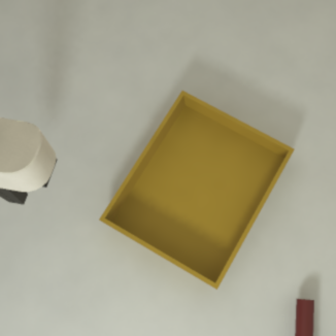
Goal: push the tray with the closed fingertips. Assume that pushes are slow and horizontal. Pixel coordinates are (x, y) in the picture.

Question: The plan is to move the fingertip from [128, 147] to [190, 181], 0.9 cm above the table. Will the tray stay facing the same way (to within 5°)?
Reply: Yes.
